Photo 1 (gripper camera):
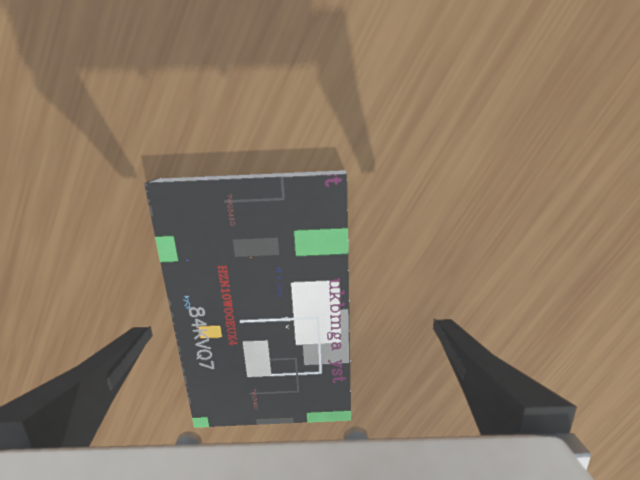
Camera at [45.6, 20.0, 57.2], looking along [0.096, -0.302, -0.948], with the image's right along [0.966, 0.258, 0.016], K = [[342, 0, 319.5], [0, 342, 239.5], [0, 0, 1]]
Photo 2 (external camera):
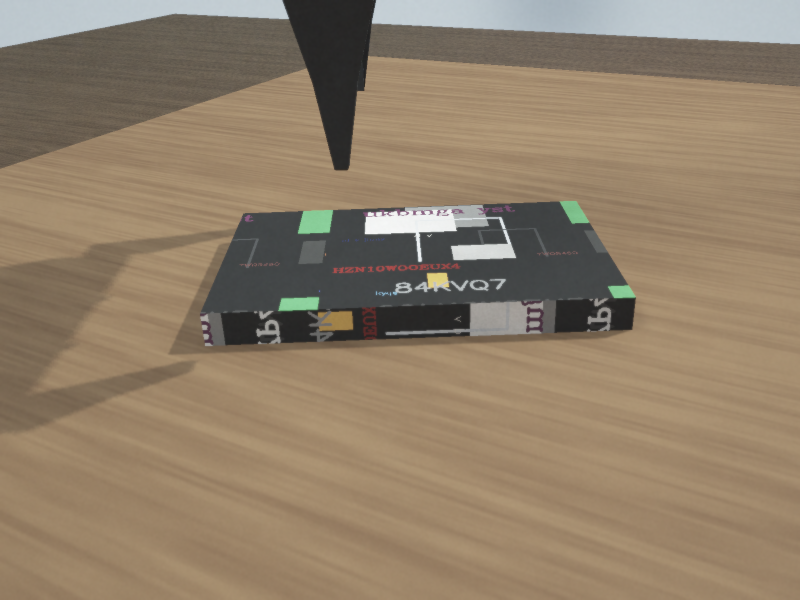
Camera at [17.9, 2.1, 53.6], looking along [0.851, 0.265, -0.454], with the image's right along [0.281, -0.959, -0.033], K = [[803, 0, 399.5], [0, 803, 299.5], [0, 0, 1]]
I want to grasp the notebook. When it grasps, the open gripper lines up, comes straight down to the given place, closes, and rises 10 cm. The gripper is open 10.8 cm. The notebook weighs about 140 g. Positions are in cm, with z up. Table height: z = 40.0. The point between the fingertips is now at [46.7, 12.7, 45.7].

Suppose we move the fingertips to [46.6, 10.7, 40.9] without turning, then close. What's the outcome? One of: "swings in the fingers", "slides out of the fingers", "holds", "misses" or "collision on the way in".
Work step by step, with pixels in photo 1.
Open fingertips: [186, 309] and [388, 304]
Their height above the table: 0.9 cm
Way in: a finger hits the notebook at [184, 316].
Answer: collision on the way in
